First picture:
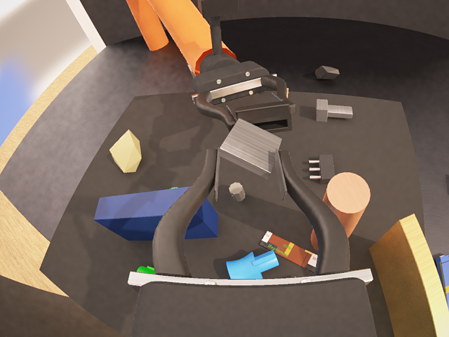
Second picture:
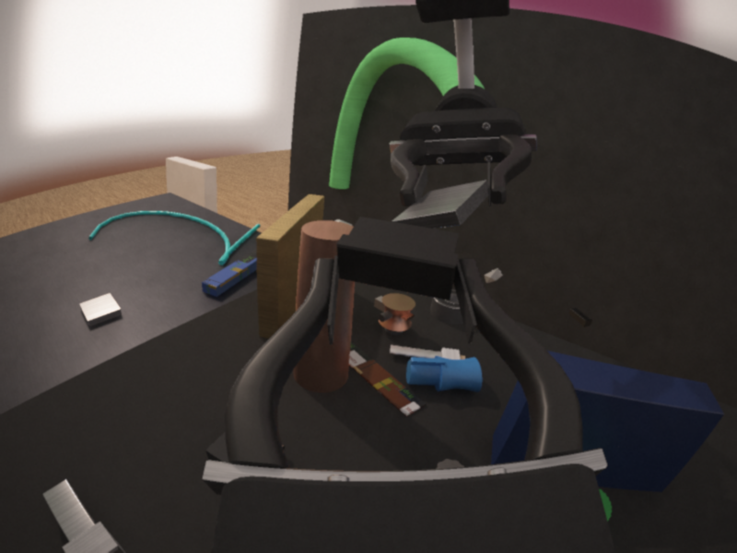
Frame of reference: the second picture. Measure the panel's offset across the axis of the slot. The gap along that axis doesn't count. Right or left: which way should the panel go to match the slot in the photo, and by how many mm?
Left, 4 mm
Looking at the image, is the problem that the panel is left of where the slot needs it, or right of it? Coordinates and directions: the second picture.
It's right of it.
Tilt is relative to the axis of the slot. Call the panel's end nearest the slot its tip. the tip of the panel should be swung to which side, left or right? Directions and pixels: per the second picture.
right
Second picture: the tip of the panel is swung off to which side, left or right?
left
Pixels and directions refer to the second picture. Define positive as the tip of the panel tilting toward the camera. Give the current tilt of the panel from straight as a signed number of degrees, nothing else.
-5
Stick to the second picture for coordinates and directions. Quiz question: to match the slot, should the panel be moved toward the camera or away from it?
Away from it
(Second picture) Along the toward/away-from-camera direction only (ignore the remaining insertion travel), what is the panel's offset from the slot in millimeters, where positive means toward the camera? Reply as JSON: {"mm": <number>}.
{"mm": 4}
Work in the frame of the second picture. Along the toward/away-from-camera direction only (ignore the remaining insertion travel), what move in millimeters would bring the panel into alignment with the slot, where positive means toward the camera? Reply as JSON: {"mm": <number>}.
{"mm": -4}
